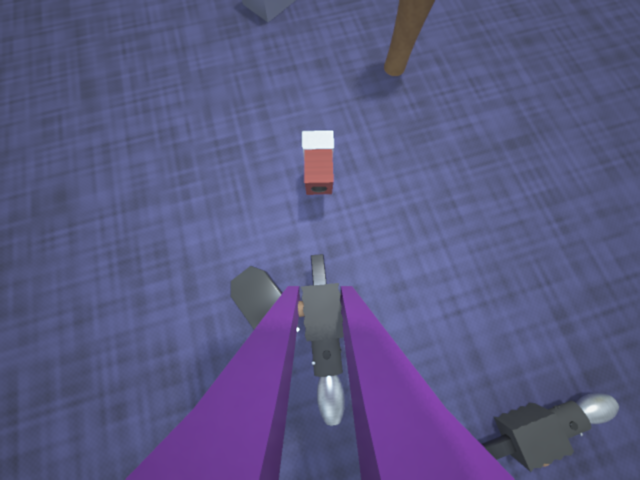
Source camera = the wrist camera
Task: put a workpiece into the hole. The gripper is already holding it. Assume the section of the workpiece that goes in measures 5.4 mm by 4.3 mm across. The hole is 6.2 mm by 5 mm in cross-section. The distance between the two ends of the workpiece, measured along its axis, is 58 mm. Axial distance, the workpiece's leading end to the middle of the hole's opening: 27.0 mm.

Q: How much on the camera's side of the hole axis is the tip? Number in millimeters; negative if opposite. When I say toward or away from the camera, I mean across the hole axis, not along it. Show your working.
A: Tip at (317, 255), hole at (319, 188)
Gap along the axis ≈ 27.0 mm
Pushed straight in, it lands at (315, 192)
Its miss has a component of 3.6 px away from the camera
Scale that way ≈ 1.04 px/mm
Offset = 3.6 / 1.04 = 3.5 mm
Final answer: -3.5
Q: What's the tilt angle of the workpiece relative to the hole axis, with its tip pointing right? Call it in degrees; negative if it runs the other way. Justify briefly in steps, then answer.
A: Tip at (317, 255)
50 mm back along its center line: (330, 395)
If it were straight, that would be at (320, 395)
The difference has a component of 10.1 px right
At about 2.85 px/mm, that's 10.1 / 2.85 = 3.5 mm
Its rear end leans asin(3.5 / 50) = 4° that way, so its tip points left
Final answer: -4
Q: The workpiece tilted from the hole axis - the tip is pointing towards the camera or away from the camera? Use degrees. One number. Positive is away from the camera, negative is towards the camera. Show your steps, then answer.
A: If it were straight, the workpiece would be seen about 81° from end-on
It's seen about 81° from end-on
Its rear end leans 81 - 81 = 0°
Final answer: 0
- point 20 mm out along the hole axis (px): (320, 235)
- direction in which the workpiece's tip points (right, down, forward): [-0.10, -0.97, 0.23]
